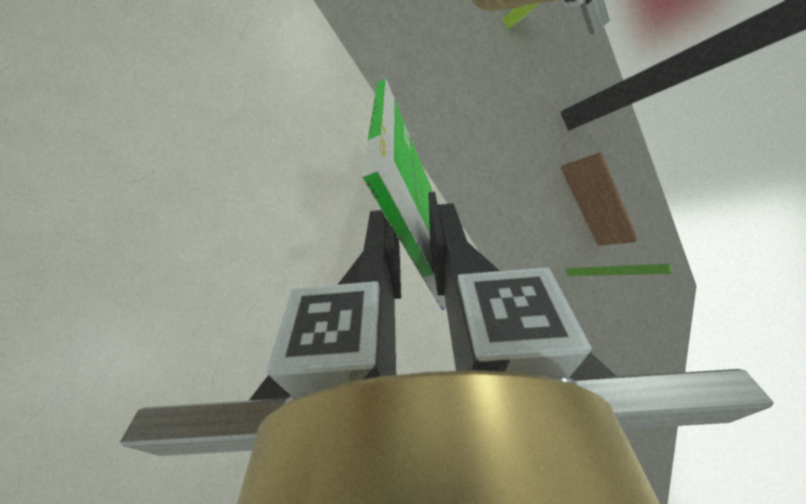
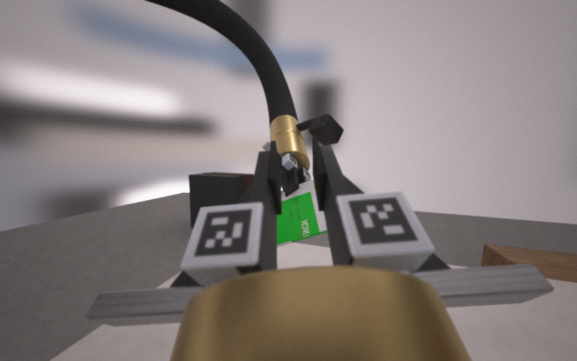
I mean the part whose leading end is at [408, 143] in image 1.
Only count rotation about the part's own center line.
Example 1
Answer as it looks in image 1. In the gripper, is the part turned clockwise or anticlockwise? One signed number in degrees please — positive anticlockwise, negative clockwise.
18
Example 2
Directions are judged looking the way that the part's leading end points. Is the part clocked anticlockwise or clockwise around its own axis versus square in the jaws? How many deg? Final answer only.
anticlockwise, 18°
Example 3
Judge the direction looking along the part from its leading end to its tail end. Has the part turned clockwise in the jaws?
yes
